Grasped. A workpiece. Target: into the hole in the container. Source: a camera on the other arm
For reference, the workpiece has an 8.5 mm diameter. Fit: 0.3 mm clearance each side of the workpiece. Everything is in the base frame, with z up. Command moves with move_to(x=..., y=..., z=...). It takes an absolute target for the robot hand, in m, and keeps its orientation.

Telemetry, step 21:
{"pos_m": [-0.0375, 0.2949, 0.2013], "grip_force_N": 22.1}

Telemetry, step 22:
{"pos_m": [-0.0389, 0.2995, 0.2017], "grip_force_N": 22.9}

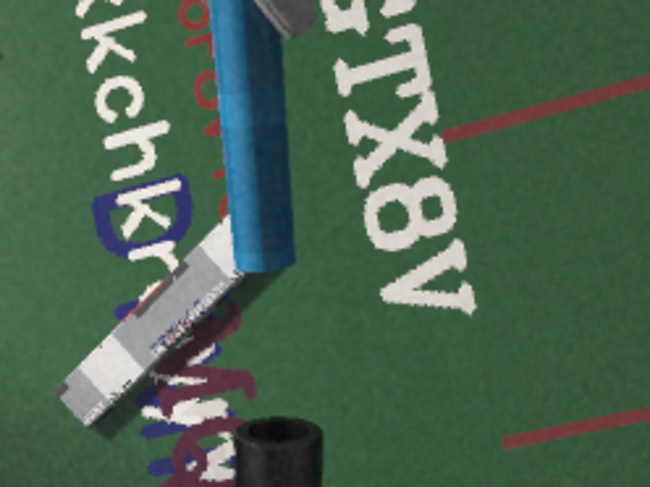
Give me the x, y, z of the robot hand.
[-0.0389, 0.2995, 0.2017]
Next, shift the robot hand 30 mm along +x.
move_to(x=-0.0089, y=0.2995, z=0.2017)
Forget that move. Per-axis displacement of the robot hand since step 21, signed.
[-0.0014, 0.0046, 0.0004]
